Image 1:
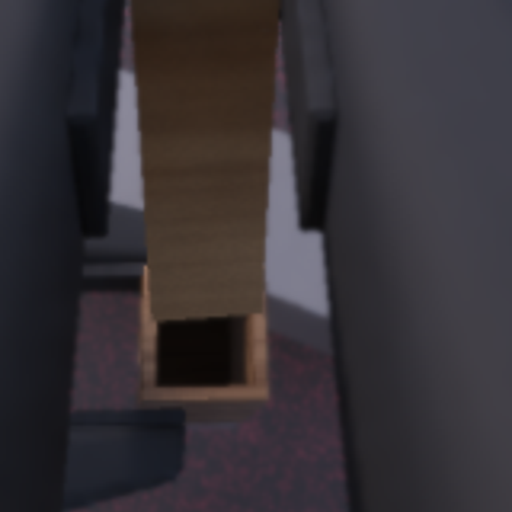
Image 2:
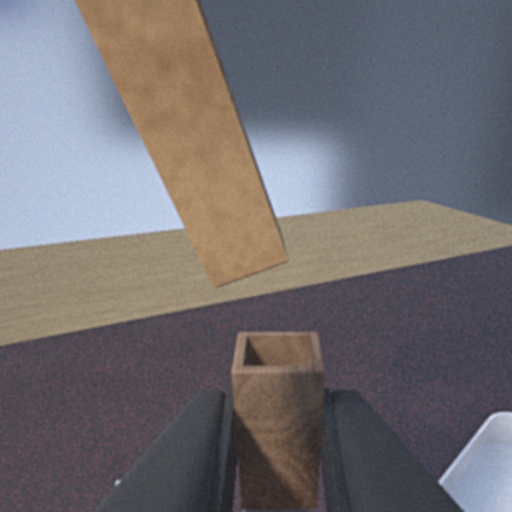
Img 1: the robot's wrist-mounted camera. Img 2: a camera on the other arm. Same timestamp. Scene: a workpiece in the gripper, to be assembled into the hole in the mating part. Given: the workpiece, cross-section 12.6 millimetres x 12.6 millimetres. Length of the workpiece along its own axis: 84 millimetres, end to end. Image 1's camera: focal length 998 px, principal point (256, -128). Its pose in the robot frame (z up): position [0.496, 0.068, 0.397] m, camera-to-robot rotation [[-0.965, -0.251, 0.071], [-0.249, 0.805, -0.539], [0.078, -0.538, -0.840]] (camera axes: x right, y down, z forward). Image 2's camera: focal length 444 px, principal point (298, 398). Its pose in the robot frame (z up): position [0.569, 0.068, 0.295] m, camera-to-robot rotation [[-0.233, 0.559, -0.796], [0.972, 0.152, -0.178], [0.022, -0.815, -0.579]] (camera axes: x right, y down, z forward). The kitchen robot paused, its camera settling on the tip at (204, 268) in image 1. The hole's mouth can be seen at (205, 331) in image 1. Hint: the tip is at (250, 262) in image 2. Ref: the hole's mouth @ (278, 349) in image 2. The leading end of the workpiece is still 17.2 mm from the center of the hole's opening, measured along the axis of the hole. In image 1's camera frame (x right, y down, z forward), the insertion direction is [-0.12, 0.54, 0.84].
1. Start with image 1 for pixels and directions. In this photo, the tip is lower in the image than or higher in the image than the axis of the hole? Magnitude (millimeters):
Higher, 4.5 mm
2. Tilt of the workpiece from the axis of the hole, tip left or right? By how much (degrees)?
Right, 5 degrees
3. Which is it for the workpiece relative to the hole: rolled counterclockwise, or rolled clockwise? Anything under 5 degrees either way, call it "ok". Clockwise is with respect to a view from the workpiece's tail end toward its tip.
ok
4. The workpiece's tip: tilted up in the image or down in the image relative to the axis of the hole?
Down
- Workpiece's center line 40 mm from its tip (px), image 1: (202, 37)
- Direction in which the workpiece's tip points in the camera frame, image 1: [-0.03, 0.79, 0.61]
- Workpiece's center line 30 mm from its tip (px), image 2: (162, 47)
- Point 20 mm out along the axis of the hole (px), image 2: (277, 243)
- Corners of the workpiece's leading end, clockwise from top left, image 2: (218, 261), (283, 237), (289, 262), (214, 289)
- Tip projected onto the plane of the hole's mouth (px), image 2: (254, 353)
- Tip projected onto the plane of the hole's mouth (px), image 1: (194, 294)
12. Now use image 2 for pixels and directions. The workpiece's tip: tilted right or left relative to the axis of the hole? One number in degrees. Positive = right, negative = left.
20
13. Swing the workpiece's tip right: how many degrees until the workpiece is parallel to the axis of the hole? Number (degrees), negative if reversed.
-20
